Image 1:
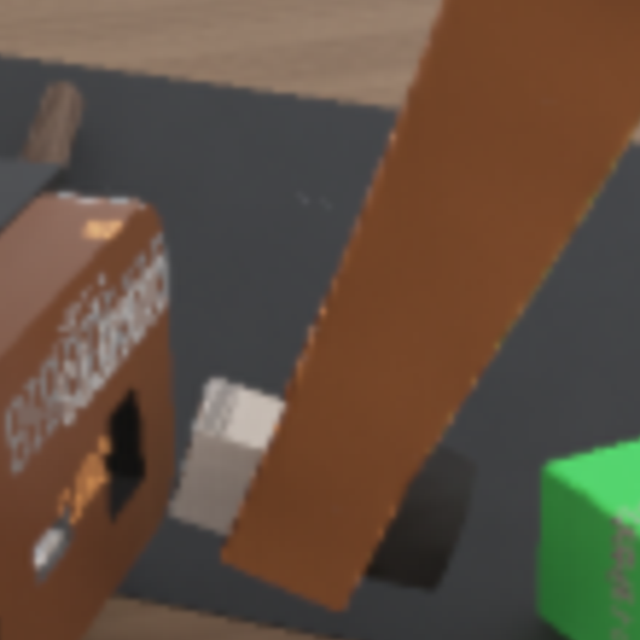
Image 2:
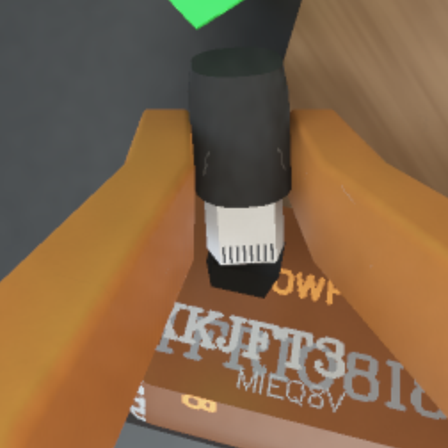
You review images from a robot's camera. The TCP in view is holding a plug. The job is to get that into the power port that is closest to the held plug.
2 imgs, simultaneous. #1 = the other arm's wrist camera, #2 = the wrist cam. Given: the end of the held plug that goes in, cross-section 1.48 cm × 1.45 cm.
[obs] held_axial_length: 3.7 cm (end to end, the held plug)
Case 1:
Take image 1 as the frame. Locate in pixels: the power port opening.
[124, 452]

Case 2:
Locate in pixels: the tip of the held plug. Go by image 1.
[191, 441]

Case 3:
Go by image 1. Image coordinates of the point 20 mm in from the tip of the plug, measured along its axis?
[333, 487]

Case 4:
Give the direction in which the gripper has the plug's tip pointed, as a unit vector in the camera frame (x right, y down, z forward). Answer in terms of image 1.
[-0.95, -0.29, -0.16]

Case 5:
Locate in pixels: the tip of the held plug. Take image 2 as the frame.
[245, 242]

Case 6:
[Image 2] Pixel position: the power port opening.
[243, 262]

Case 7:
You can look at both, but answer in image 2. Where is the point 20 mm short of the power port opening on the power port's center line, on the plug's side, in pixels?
[250, 195]

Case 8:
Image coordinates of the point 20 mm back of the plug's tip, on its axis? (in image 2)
[240, 149]

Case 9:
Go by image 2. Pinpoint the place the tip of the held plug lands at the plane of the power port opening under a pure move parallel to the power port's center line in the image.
[242, 273]

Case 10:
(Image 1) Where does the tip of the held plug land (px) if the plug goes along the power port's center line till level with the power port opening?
[123, 434]

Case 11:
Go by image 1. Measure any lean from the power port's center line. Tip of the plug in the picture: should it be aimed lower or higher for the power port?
lower

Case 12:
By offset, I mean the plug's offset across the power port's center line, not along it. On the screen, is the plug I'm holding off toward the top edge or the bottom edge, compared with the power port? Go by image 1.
top

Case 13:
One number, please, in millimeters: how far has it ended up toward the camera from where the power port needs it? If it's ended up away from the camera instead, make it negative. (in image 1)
+1 mm

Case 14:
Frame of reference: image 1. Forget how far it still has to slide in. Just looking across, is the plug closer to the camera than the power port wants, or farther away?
closer

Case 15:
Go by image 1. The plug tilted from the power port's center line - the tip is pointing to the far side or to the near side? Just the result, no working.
near side

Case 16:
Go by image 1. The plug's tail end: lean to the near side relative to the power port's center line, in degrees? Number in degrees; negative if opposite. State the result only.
-16

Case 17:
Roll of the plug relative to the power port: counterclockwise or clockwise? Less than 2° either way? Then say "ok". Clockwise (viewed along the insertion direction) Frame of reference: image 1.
counterclockwise
